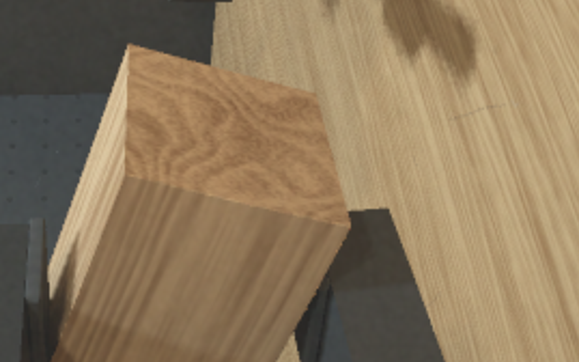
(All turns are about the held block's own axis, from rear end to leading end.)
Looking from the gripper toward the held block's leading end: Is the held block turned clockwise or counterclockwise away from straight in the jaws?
clockwise
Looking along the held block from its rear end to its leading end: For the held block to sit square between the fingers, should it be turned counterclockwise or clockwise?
counterclockwise
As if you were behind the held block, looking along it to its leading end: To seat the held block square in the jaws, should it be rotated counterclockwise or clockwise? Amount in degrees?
17° counterclockwise
